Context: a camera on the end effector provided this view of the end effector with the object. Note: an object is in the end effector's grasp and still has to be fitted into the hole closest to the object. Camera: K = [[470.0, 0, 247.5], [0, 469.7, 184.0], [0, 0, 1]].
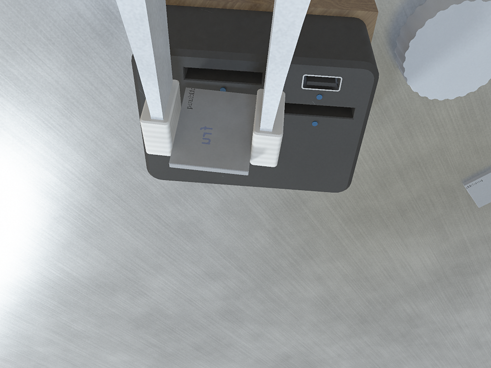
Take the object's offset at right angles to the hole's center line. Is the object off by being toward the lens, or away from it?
Away from the lens, 5 mm.
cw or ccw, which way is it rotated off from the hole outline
cw
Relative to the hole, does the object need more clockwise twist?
No.
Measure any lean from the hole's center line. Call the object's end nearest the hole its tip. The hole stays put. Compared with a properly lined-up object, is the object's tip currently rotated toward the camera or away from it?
The tip is rotated 13° toward the camera.
